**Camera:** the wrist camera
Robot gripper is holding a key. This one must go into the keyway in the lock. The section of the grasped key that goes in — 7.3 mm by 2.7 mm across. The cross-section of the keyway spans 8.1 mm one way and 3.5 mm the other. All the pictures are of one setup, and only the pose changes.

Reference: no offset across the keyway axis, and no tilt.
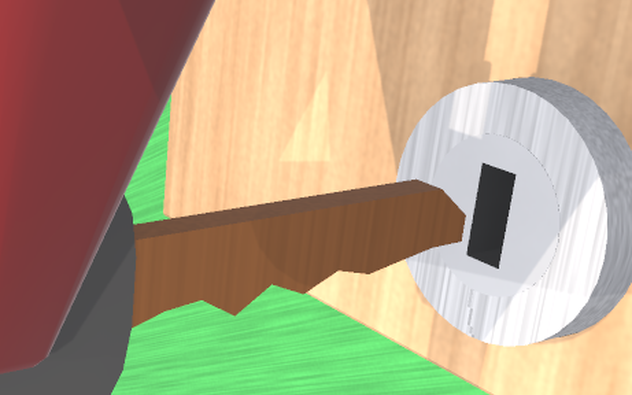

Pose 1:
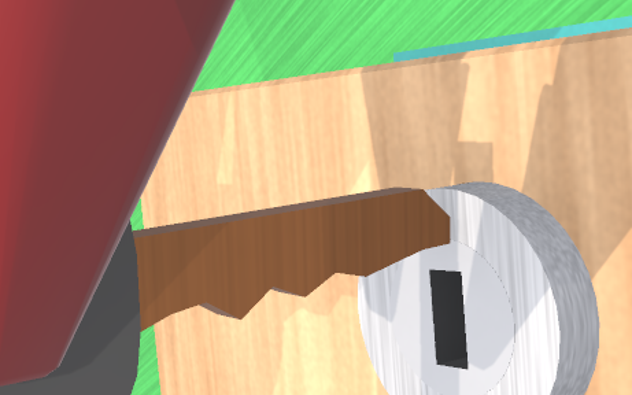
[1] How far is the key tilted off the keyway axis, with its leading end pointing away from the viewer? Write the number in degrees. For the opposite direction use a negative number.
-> 3
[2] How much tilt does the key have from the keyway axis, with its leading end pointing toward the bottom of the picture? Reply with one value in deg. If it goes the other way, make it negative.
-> -1
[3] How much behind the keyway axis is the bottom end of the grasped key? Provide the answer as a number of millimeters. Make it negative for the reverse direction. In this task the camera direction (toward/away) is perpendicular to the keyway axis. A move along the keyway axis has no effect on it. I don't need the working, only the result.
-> -1.5

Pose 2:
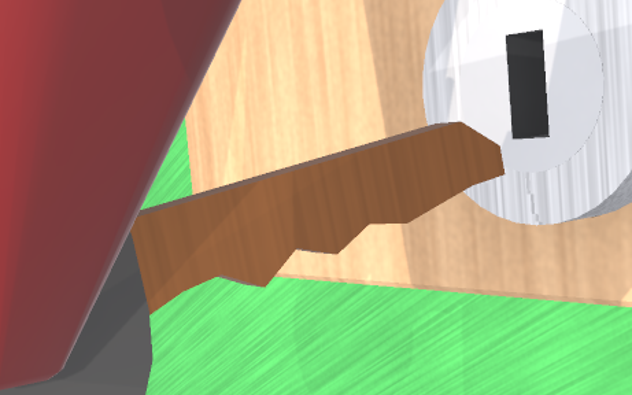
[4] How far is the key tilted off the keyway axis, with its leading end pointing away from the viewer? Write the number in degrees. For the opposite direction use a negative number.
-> -6
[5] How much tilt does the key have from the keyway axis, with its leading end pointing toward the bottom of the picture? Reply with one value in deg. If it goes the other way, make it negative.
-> -7
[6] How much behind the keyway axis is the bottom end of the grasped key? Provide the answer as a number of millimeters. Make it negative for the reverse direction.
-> 0.0

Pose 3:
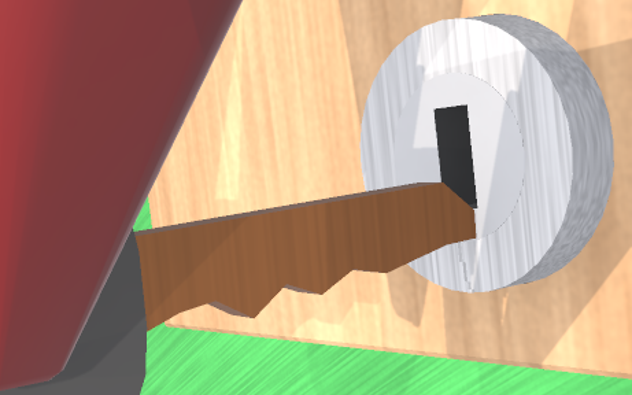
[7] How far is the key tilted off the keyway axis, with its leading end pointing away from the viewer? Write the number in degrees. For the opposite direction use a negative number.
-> 0
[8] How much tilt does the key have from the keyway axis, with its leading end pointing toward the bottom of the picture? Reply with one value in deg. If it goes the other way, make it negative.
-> 0
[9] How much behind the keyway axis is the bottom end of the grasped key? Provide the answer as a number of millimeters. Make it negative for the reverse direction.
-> 0.4

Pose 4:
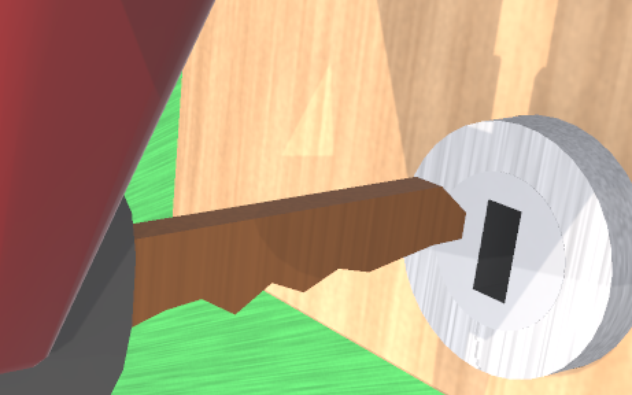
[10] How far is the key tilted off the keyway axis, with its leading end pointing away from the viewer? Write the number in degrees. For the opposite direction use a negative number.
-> 0
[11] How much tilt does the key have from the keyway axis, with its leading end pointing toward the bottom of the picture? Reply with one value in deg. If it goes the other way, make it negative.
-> 0
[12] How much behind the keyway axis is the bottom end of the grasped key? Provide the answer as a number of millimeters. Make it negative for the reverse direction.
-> -1.4

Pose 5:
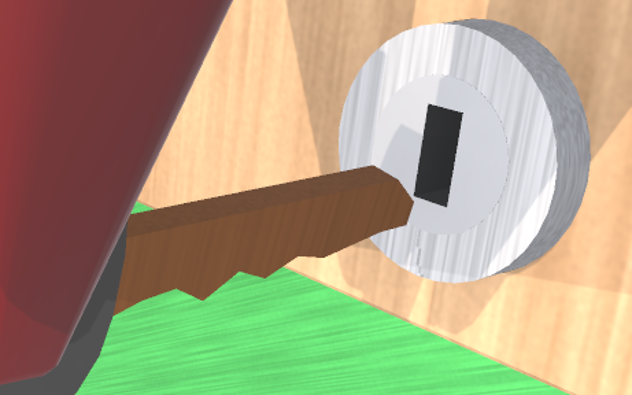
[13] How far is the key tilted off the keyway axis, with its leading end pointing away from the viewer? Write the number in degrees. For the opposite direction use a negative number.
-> 0
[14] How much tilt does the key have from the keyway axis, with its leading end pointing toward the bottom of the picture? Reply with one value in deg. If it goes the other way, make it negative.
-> 0
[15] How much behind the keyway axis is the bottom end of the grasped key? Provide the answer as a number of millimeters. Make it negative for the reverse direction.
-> 2.6

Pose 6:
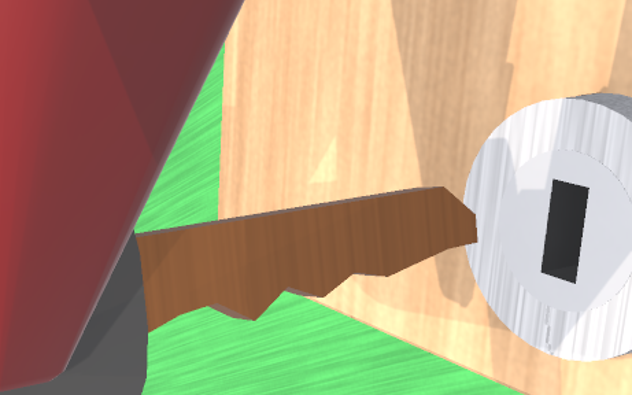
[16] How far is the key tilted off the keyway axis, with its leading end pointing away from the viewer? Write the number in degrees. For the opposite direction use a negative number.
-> 0
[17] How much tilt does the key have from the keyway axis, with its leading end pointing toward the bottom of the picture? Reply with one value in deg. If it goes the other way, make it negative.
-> 0
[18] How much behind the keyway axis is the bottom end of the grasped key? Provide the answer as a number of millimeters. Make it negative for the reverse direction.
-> 0.8

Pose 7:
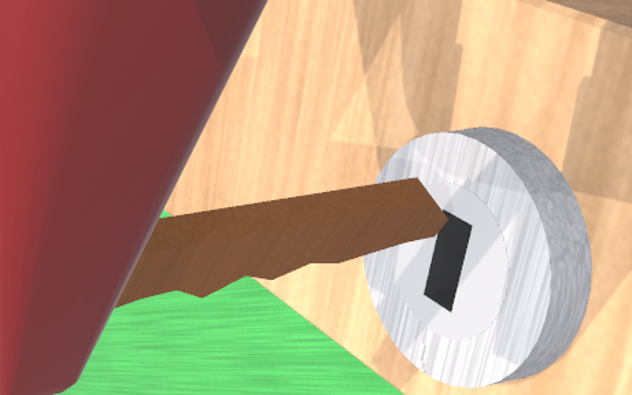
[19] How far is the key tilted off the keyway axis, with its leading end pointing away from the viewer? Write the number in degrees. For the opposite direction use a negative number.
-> 3
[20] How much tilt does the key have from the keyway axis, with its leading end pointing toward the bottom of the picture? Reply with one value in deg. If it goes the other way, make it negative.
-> -1
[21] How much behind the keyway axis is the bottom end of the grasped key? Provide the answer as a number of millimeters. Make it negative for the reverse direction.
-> -2.3
